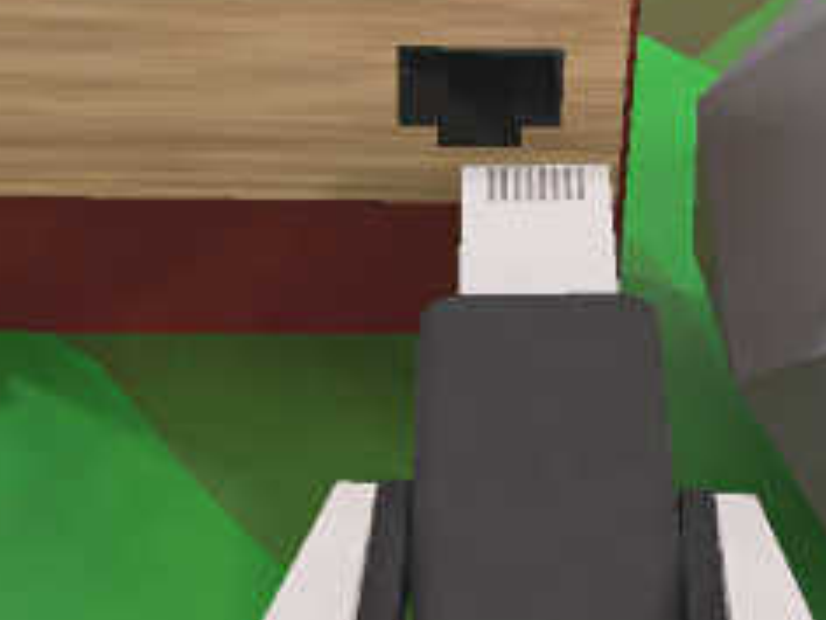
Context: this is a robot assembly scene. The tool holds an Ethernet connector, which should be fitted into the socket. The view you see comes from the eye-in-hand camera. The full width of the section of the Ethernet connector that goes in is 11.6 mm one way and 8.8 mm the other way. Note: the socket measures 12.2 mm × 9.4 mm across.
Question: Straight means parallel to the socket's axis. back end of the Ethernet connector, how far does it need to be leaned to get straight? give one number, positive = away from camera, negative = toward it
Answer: -3°
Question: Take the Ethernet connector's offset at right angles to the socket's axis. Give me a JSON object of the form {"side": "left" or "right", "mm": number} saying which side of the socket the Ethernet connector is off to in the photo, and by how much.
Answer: {"side": "right", "mm": 4.4}
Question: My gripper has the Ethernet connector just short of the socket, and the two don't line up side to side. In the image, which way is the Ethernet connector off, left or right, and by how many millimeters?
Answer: Right, 4.4 mm
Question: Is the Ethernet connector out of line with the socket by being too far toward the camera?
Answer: No
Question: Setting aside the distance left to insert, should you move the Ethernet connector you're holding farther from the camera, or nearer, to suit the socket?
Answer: Nearer
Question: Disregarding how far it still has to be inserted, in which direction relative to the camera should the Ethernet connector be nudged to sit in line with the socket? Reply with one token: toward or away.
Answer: toward
